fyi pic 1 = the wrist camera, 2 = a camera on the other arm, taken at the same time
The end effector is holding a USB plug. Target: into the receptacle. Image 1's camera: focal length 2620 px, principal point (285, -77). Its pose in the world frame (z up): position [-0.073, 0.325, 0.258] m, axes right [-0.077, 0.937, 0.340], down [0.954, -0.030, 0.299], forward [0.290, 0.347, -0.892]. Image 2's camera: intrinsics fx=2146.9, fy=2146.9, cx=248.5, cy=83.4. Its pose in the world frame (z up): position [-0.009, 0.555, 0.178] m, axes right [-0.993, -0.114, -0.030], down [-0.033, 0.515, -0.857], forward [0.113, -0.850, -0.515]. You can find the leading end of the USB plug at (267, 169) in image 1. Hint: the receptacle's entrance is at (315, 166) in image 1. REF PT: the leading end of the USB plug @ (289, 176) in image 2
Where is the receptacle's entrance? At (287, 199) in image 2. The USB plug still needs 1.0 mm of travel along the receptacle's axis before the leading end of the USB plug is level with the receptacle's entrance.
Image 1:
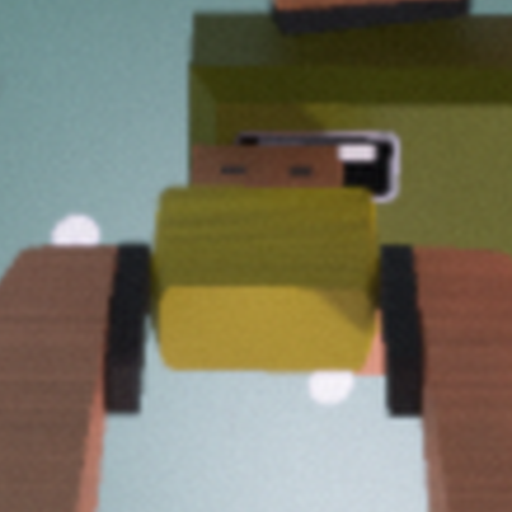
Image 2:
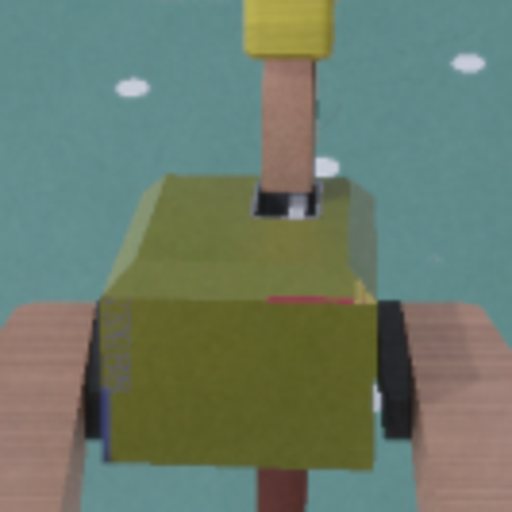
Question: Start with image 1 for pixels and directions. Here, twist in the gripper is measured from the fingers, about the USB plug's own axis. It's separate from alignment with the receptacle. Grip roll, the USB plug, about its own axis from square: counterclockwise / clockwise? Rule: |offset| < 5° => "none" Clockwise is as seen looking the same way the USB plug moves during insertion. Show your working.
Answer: Across its tip, its midline runs from (193, 168) to (340, 170)
Square in the fingers, that would run from (193, 168) to (340, 170)
So it's rolled about 0°
Answer: none

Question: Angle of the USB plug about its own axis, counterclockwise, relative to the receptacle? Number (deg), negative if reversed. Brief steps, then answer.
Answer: Across its tip, its midline runs from (193, 168) to (340, 170)
Matched to the receptacle, that would run from (193, 168) to (340, 170)
So it's rolled about 0°
Answer: 0

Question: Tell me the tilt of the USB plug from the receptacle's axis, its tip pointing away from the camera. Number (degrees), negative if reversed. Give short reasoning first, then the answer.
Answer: If it were straight, the USB plug would be seen about 22° from end-on
It's seen about 22° from end-on
Its back end leans 22 - 22 = 0°
Answer: 0

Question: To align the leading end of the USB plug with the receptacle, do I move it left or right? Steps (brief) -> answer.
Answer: Tip at (267, 169), receptacle at (315, 166)
Gap along the axis ≈ 1.0 mm
Pushed straight in, it lands at (267, 165)
Its miss has a component of 48.6 px left
Scale that way ≈ 12.22 px/mm
Offset = 48.6 / 12.22 = 4.0 mm
Answer: Right

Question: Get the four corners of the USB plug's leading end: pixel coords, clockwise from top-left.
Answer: (193, 143), (341, 144), (340, 196), (193, 194)

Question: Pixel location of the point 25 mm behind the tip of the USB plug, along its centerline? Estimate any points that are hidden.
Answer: (264, 301)

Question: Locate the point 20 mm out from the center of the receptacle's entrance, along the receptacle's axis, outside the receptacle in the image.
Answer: (319, 268)

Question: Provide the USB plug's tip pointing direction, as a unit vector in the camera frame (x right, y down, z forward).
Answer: [0.00, -0.29, 0.96]

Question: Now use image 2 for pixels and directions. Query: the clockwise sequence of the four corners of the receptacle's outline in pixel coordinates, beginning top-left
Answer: (261, 180), (318, 182), (315, 218), (254, 217)

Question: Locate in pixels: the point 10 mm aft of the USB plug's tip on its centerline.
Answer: (291, 66)

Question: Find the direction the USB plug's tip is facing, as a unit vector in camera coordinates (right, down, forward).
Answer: [-0.01, 0.98, 0.19]

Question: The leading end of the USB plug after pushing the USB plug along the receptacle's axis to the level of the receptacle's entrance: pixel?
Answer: (289, 187)
